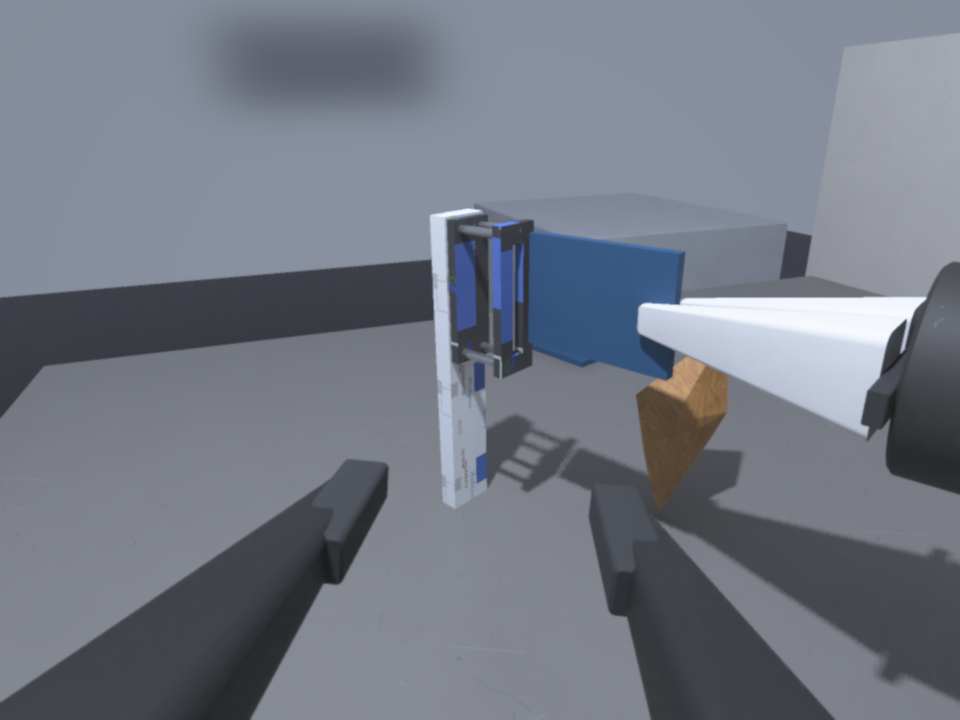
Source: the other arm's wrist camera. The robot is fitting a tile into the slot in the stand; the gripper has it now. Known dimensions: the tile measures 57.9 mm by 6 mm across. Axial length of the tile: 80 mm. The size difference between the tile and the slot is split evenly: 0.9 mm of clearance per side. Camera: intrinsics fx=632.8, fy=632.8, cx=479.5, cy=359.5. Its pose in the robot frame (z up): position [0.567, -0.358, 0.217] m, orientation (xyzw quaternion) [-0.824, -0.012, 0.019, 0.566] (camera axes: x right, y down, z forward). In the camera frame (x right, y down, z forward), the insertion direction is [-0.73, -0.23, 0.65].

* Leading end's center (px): (532, 287)
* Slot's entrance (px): (517, 301)
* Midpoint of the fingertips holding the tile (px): (645, 315)
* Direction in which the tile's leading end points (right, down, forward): [-0.73, -0.24, 0.65]
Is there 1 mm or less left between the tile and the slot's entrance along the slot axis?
No
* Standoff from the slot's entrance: 4.6 mm
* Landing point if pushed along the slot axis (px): (525, 286)
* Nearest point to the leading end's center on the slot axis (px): (524, 302)
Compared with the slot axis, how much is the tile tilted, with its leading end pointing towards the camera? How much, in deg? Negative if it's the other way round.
0
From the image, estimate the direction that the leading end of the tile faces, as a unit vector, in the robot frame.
[-0.75, 0.66, 0.00]
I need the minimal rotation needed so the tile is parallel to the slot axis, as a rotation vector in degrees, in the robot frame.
[0, 0, 0]
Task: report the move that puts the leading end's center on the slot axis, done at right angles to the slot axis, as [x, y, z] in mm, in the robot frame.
[-4.1, -4.7, -6.6]
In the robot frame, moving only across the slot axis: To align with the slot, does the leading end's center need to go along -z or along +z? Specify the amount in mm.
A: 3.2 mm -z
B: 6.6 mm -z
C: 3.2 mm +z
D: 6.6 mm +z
B
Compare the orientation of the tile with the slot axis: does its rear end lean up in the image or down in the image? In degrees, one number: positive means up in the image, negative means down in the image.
0
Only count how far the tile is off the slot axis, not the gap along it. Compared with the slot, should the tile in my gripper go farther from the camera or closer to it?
It should go closer to the camera.
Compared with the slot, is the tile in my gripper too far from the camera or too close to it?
It's too far from the camera.
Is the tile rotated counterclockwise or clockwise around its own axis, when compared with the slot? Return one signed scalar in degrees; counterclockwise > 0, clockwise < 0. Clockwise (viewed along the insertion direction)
0
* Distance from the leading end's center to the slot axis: 9.1 mm
